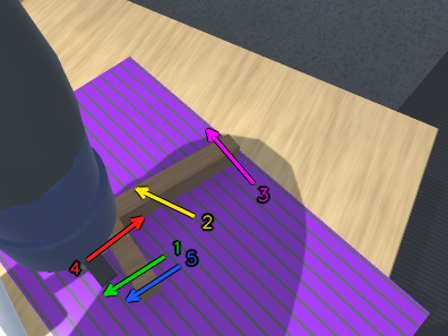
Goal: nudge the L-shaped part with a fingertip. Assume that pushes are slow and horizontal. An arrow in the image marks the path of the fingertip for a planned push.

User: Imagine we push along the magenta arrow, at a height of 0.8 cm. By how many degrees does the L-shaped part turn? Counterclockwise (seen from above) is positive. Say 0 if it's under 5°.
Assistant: 26
